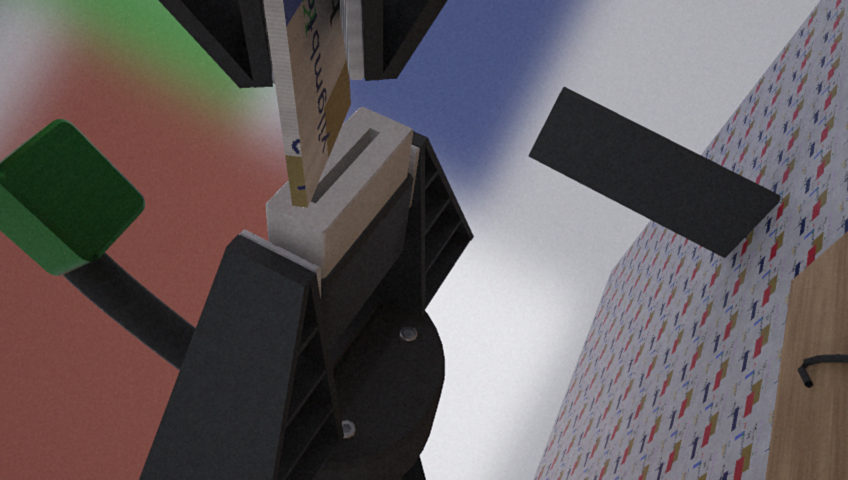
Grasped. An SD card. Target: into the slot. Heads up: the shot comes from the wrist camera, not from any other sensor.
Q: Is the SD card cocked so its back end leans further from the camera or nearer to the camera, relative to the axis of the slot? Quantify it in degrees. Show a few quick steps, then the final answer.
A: If it were straight, the SD card would be seen about 47° from end-on
It's seen about 52° from end-on
Its back end leans 52 - 47 = 5° further from the camera, so its leading end points nearer to the camera
=> Further, 5°

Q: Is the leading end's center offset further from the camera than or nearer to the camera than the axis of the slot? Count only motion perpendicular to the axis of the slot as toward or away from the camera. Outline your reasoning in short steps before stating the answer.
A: Leading end at [324, 151], slot at [344, 163]
Gap along the axis ≈ 29.1 mm
Pushed straight in, it lands at [322, 276]
Its miss has a component of 112.4 px nearer to the camera
Scale that way ≈ 4.01 px/mm
Offset = 112.4 / 4.01 = 28.0 mm
=> Nearer

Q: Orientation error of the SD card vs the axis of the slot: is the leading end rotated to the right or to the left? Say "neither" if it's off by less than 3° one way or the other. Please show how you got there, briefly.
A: Leading end at [324, 151]
20 mm back along its center line: [312, 21]
If it were straight, that would be at [325, 29]
The difference has a component of 13.9 px to the left
At about 8.36 px/mm, that's 13.9 / 8.36 = 1.7 mm
Its back end leans asin(1.7 / 20) = 5° that way, so its leading end points to the right
=> Right

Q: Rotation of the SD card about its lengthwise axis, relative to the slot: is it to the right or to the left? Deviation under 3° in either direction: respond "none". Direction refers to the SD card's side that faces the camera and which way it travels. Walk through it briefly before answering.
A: Across its leading end, its midline runs from [316, 151] to [331, 152]
Matched to the slot, that would run from [317, 149] to [330, 154]
So it's rolled about 18° to the right
=> Right
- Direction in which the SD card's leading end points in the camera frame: [-0.03, 0.71, 0.70]
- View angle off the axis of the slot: 46°
